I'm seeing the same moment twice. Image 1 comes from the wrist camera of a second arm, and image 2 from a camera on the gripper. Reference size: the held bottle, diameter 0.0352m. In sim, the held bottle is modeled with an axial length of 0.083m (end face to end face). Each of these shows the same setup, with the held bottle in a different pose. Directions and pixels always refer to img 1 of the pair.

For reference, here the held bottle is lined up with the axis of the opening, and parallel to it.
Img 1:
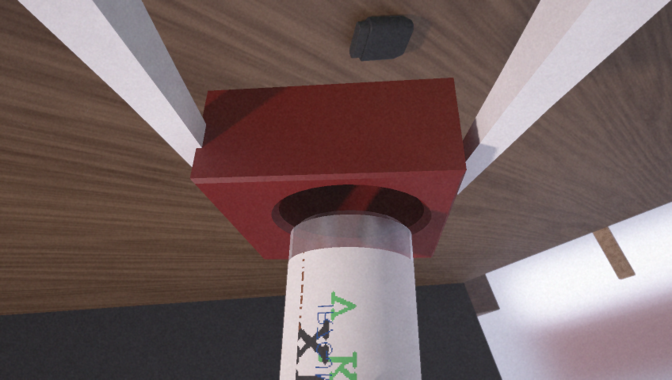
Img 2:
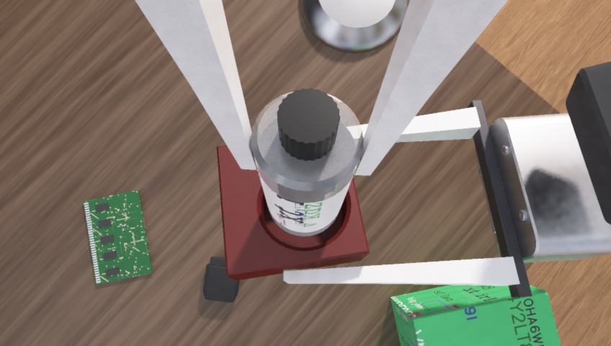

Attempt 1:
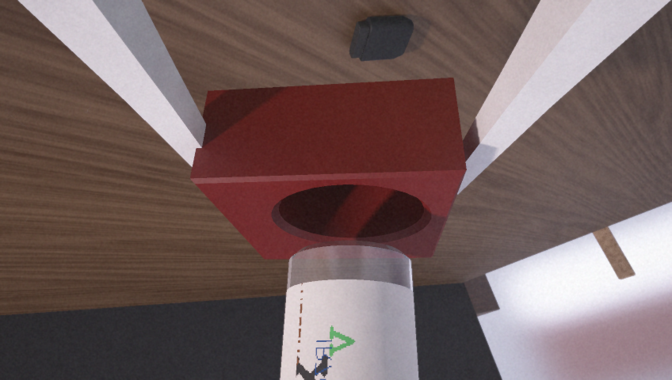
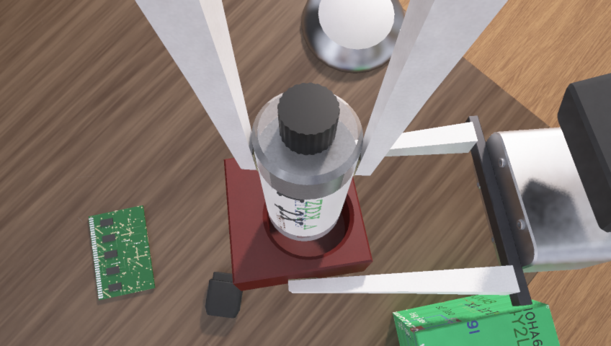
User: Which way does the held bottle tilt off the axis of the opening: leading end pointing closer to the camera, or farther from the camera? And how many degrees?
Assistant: 0°
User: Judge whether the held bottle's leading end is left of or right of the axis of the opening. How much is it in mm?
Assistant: 0 mm
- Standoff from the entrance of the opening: 11 mm

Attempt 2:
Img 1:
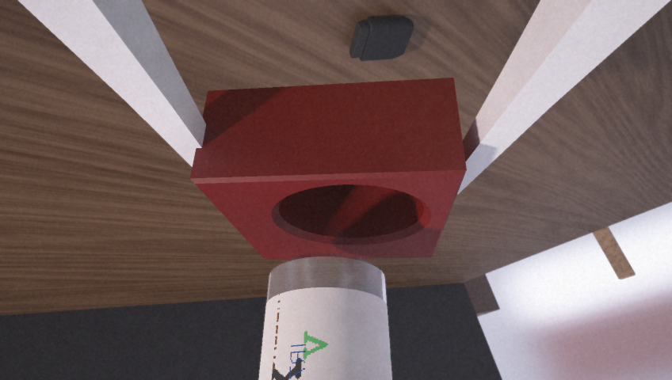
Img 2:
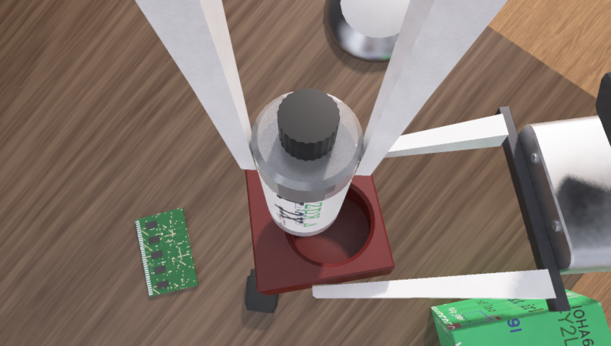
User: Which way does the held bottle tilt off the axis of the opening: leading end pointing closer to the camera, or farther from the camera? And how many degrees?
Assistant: 8° farther
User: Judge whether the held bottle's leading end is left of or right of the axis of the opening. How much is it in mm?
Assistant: 7 mm left
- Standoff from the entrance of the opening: 14 mm

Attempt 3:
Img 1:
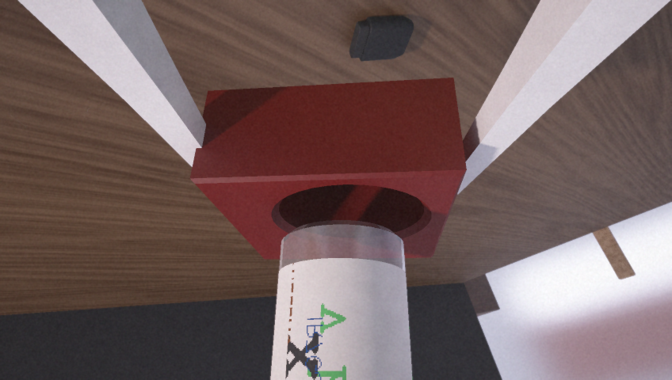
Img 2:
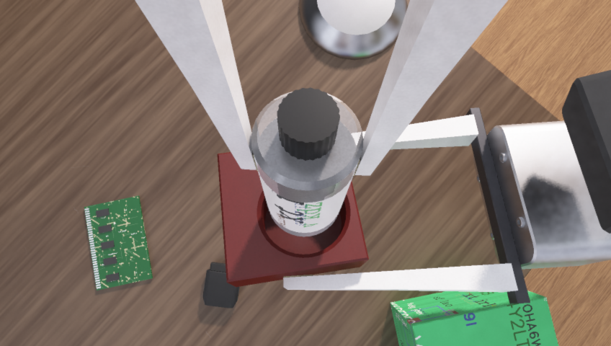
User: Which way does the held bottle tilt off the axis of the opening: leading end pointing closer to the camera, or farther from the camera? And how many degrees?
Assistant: 0°
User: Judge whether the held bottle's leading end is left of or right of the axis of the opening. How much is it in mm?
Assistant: 2 mm left
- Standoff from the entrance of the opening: 6 mm

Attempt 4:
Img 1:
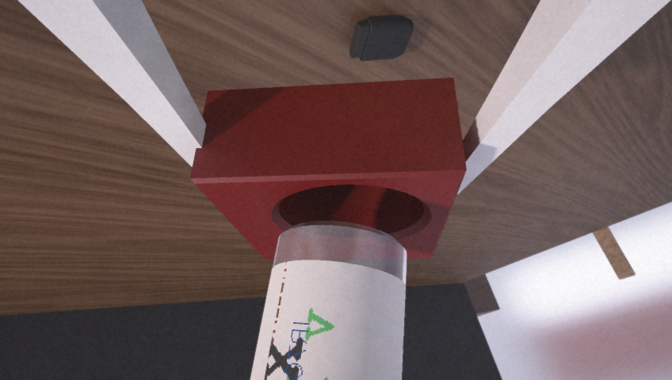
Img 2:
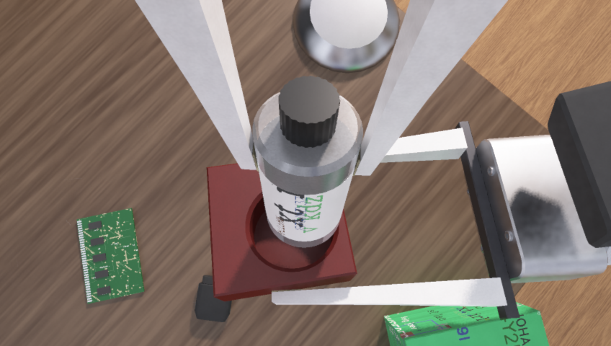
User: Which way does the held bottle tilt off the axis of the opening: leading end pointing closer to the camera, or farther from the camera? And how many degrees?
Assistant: 1° farther
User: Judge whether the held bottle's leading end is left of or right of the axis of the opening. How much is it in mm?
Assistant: 2 mm left
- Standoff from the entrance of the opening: 9 mm

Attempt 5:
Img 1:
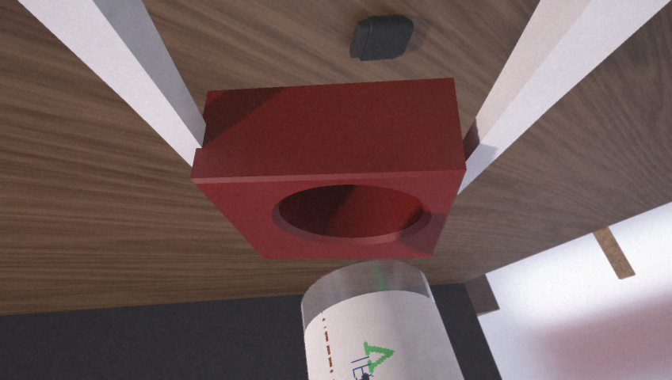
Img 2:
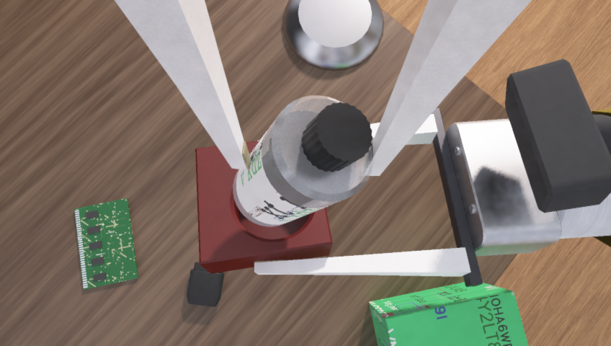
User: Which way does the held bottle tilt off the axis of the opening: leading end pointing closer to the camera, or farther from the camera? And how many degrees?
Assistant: 19° farther
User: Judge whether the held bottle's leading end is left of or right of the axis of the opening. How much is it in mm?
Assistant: 4 mm right
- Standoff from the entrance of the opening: 21 mm
